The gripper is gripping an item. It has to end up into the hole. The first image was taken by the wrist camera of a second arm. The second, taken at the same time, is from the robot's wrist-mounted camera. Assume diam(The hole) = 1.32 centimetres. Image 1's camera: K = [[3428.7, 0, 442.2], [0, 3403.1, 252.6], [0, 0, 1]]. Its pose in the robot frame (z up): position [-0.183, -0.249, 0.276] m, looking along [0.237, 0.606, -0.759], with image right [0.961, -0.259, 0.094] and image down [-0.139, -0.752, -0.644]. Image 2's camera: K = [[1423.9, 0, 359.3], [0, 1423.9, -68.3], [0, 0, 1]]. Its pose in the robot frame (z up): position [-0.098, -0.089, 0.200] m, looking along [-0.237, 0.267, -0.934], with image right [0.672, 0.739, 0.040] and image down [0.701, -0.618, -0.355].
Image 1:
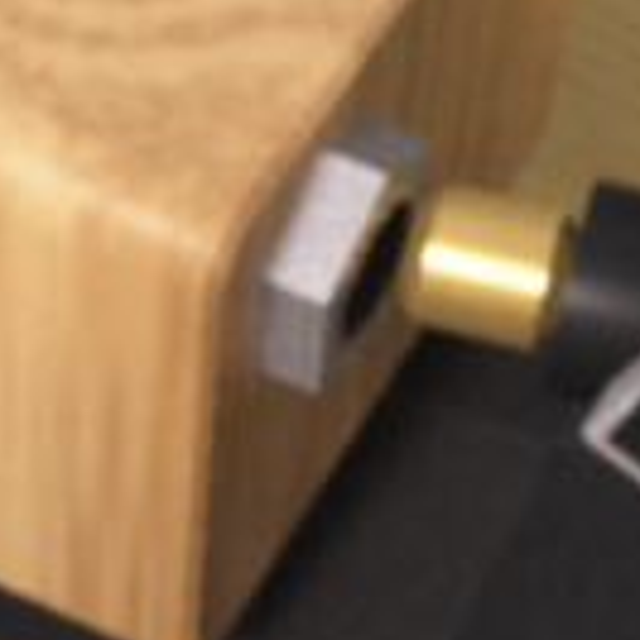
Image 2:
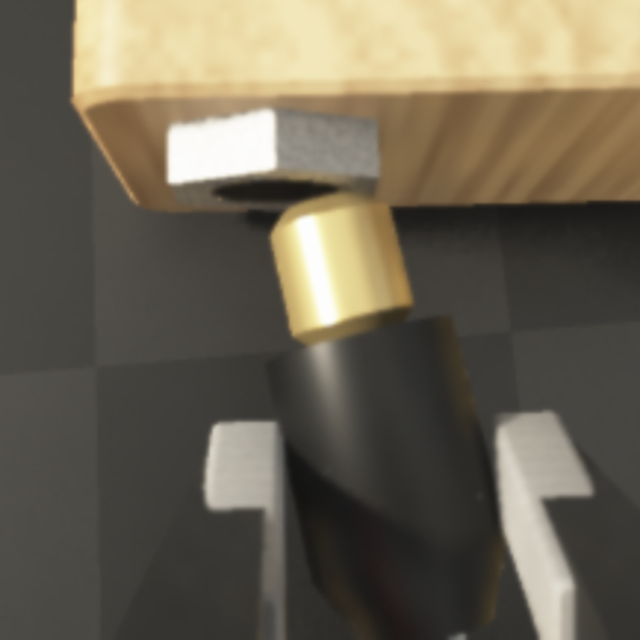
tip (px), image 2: (325, 203)
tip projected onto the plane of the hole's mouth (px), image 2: (325, 192)
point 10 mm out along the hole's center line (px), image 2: (276, 291)
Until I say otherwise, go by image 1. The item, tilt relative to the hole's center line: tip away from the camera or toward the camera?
toward
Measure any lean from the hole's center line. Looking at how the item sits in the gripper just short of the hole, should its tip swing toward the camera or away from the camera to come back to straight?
Its tip should swing 8° away from the camera.
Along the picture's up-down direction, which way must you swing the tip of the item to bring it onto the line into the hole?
Upward
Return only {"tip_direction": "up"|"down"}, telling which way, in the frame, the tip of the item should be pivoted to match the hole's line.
{"tip_direction": "up"}
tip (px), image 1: (411, 246)
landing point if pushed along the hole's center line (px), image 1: (400, 241)
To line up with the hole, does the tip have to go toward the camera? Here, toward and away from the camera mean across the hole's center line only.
yes
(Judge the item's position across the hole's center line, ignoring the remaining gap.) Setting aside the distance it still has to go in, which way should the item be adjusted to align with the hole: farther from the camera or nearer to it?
Nearer
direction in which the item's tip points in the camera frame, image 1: [-0.97, -0.24, 0.07]
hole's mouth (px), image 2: (275, 191)
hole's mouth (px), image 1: (375, 268)
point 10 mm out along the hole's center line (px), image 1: (482, 313)
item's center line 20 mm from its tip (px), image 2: (373, 401)
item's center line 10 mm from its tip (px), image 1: (524, 274)
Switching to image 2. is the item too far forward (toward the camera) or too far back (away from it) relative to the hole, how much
too far back, 1.8 mm
